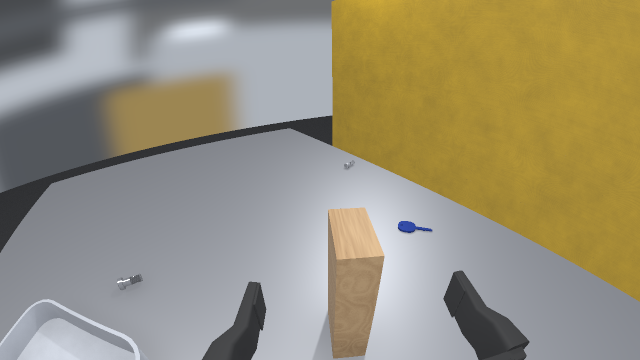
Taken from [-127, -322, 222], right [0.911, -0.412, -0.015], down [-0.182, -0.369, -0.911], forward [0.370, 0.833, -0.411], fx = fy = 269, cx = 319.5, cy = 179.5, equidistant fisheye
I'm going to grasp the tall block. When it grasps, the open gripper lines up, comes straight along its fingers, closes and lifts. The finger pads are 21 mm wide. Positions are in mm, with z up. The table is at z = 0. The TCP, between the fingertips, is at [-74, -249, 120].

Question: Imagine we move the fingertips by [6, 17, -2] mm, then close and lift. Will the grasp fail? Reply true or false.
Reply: true

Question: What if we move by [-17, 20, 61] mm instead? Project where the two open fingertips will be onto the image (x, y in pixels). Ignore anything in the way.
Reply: [198, 173] and [422, 169]

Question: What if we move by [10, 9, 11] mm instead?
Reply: [274, 264] and [453, 254]
